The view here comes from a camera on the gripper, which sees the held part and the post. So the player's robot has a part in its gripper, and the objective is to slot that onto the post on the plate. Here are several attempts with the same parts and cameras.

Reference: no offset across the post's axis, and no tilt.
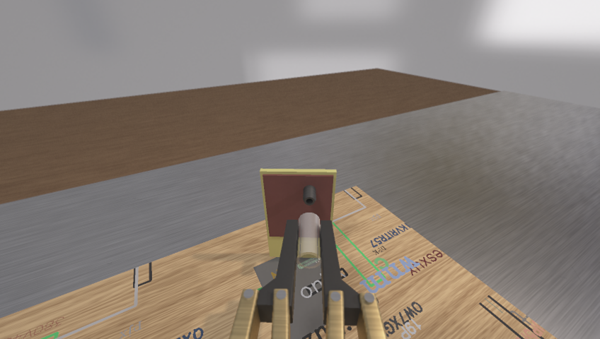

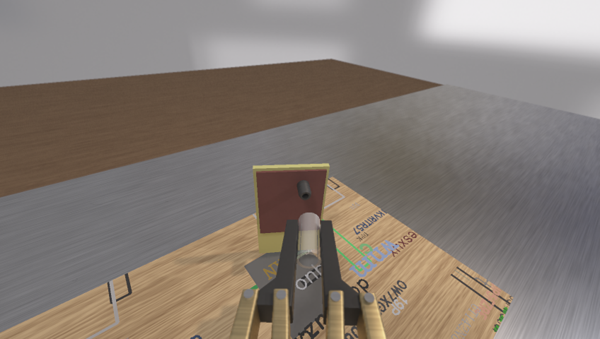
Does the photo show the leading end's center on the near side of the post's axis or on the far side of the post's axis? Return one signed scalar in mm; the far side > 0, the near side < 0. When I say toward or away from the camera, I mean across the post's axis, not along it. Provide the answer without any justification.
0.9

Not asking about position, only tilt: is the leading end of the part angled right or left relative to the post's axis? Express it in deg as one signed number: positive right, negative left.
9.0
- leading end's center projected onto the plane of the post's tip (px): [304, 197]

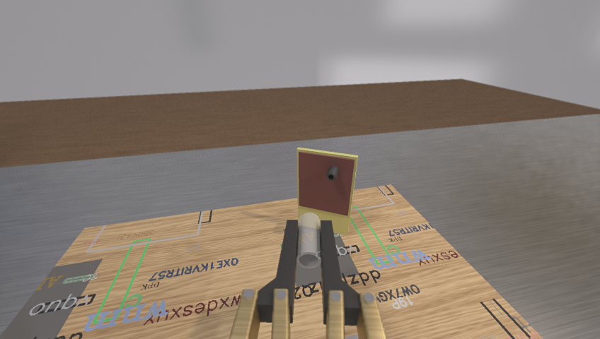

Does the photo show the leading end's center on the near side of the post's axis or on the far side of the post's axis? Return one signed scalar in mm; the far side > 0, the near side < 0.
-6.7

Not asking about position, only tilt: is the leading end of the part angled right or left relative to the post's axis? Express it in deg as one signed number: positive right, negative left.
-16.0
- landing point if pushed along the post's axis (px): [331, 170]
